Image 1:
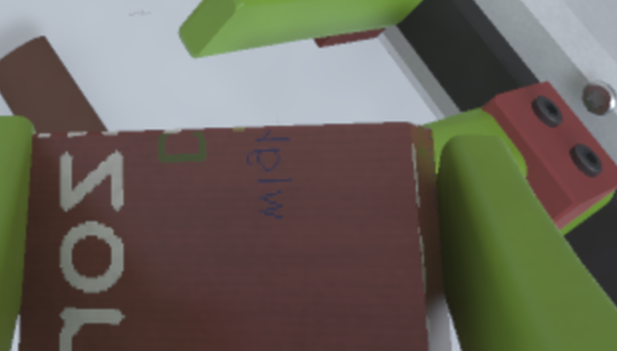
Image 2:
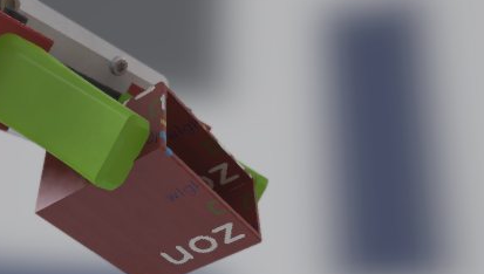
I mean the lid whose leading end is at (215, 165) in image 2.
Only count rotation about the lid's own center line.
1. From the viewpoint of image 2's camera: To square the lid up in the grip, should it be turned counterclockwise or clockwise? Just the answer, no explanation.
counterclockwise
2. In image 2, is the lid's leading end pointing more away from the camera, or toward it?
toward
